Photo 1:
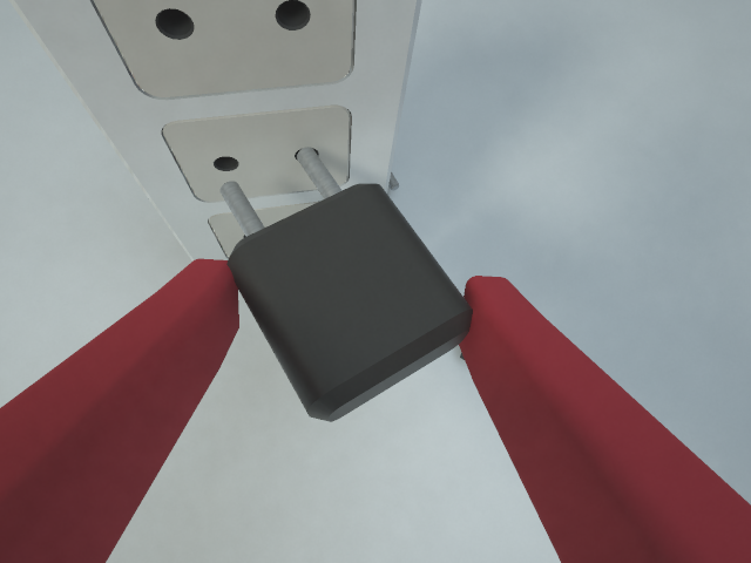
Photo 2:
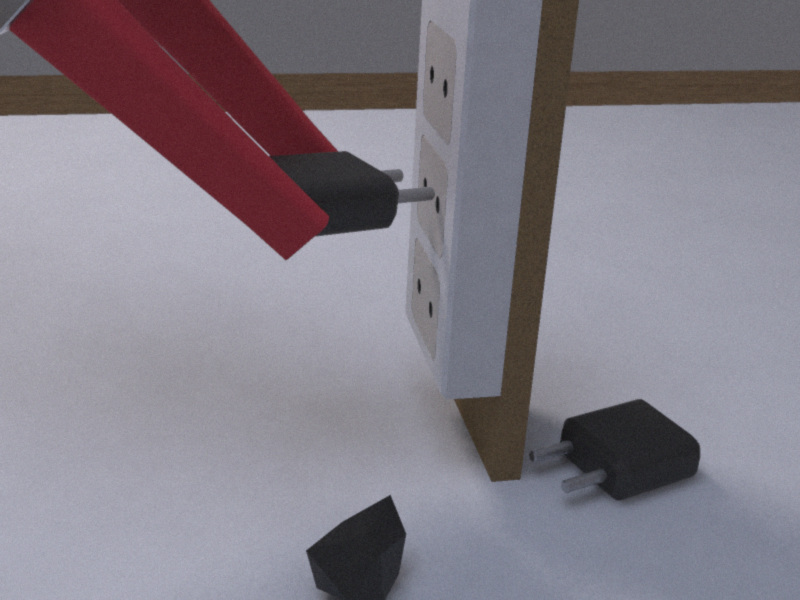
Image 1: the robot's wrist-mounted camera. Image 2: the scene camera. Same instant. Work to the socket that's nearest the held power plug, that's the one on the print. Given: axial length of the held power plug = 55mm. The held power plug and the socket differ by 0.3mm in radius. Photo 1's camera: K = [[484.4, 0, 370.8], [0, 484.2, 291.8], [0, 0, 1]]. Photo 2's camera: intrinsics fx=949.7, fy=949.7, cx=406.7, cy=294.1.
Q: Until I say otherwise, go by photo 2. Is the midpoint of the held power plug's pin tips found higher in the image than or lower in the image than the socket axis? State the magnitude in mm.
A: Higher, 4 mm
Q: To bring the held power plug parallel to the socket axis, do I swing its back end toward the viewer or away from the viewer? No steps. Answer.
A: Away
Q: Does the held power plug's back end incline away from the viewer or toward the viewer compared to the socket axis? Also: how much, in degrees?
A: Toward, 21°
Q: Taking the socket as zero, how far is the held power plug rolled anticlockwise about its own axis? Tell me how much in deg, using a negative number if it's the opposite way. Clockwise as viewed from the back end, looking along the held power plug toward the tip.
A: 0
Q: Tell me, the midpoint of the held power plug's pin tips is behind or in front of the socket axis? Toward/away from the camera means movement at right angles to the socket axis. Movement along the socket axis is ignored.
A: In front
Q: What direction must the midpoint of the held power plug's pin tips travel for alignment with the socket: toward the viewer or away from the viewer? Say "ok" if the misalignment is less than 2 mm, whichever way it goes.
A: ok
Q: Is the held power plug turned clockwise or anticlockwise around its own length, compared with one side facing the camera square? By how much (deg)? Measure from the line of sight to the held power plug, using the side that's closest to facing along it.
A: Clockwise, 21°
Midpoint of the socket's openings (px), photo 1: [266, 159]
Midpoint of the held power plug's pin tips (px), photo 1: [267, 169]
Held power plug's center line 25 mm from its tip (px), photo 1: [321, 253]
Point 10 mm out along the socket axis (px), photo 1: [271, 195]
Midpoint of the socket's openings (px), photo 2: [431, 195]
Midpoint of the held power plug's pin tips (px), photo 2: [416, 184]
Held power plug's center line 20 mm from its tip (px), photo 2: [364, 188]
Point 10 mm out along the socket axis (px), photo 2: [402, 195]
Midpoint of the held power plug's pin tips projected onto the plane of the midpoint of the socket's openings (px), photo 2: [431, 183]
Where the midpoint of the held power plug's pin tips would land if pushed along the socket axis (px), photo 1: [264, 149]
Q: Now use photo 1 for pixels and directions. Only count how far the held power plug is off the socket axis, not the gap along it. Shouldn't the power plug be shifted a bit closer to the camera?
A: No
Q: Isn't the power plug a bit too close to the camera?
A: Yes
